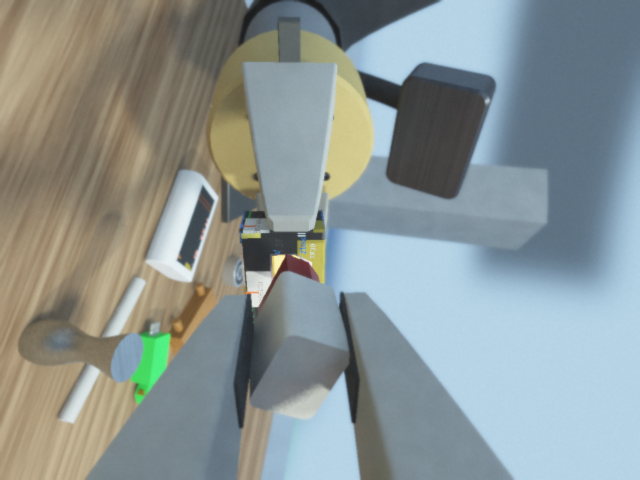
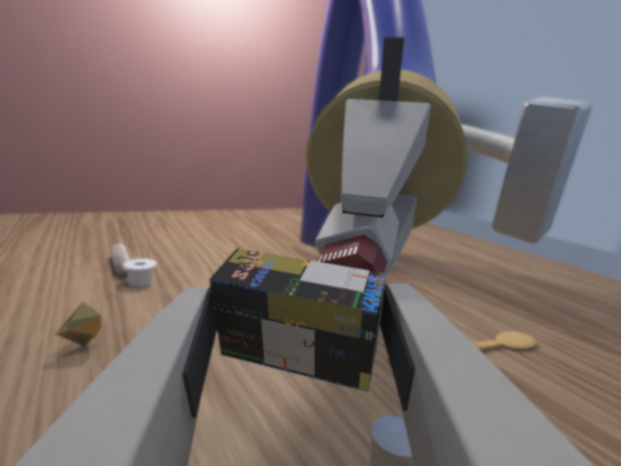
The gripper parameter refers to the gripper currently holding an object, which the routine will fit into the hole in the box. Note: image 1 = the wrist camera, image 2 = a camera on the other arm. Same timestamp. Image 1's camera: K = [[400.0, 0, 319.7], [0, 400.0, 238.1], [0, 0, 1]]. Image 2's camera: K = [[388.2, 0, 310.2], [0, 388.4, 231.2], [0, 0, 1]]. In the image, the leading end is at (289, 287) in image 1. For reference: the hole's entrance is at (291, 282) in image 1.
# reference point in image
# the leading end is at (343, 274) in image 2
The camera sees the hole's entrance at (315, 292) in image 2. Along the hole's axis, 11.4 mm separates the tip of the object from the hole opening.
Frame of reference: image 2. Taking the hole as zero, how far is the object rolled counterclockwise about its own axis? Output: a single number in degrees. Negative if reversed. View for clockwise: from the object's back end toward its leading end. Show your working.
Across its leading end, its midline runs from (315, 280) to (374, 267)
Matched to the hole, that would run from (312, 268) to (376, 280)
So it's rolled about 26° clockwise
So: -26
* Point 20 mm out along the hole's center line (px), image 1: (291, 320)
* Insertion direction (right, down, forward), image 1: [-0.06, -0.45, 0.89]
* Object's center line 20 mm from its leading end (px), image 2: (356, 238)
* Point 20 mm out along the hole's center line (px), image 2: (332, 255)
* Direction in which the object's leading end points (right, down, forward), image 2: [-0.29, 0.52, -0.80]
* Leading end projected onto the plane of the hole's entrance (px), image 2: (334, 297)
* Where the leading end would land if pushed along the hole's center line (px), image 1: (290, 267)
